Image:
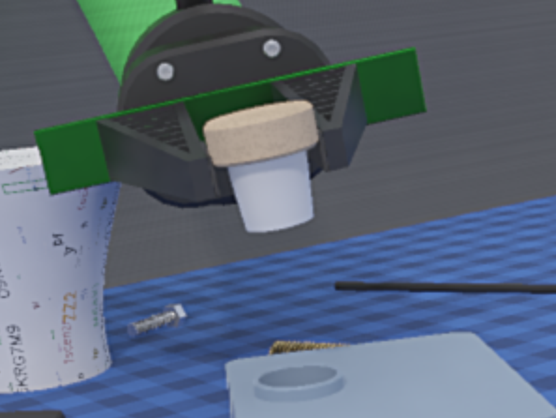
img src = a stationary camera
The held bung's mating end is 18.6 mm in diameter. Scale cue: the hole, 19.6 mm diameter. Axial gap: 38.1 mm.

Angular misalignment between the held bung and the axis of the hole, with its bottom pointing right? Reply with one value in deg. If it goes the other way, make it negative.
6
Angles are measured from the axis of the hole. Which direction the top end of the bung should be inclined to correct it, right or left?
It should be inclined to the right.
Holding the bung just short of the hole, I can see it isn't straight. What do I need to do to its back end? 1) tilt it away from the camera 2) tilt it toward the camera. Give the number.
1
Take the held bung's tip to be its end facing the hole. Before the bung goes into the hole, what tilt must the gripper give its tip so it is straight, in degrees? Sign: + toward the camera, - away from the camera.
+2°
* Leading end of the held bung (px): (279, 222)
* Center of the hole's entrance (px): (297, 376)
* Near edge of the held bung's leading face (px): (280, 228)
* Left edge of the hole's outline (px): (258, 380)
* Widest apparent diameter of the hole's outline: 79 px
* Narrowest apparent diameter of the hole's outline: 20 px
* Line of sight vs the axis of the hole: 75°
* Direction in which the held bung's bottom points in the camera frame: [0.20, 0.94, 0.27]
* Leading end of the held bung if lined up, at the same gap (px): (281, 222)
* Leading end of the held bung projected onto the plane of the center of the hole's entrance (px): (296, 375)
